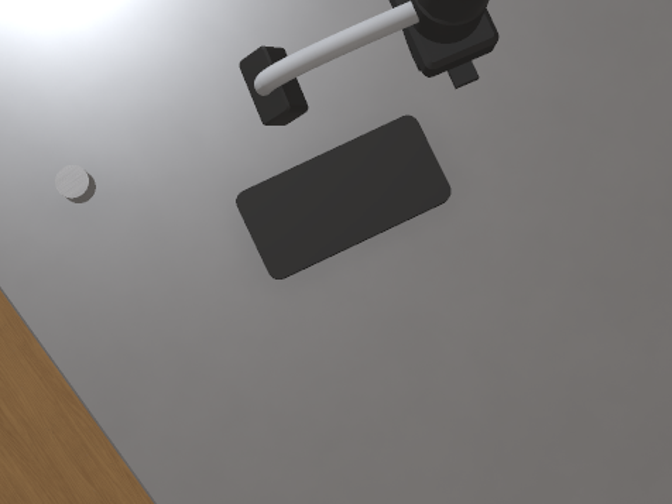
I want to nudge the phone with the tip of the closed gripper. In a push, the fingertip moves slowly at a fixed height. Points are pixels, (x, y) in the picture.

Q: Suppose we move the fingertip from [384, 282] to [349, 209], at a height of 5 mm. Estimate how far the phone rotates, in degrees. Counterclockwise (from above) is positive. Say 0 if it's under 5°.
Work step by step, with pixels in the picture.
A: In the picture, it goes mostly up.
The center of mass is at [343, 197].
The push's line passes through the center of mass.
Pushing up, through the center of mass, slides it with almost no turn.
Answer: 0
